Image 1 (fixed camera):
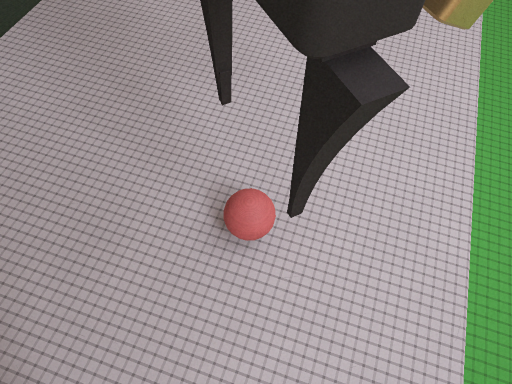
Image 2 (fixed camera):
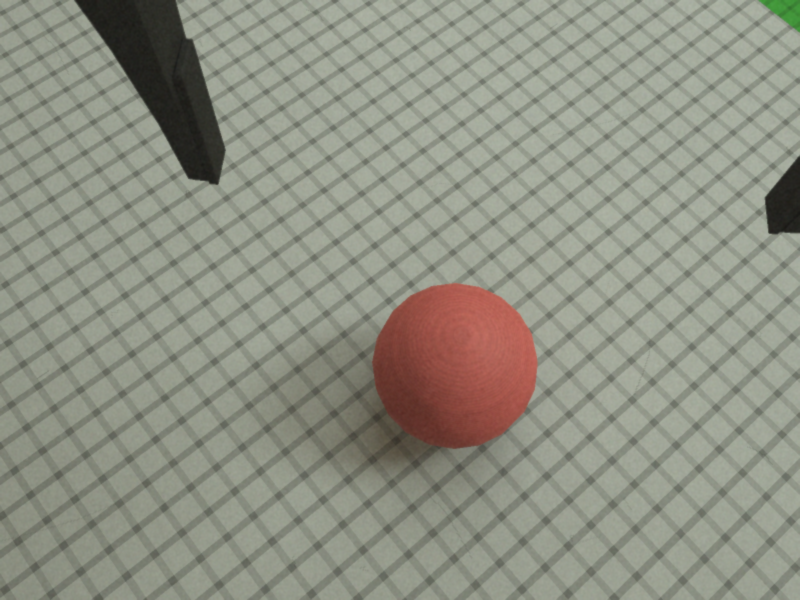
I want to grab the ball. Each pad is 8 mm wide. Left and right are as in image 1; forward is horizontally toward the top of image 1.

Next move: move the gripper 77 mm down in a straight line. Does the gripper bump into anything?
No
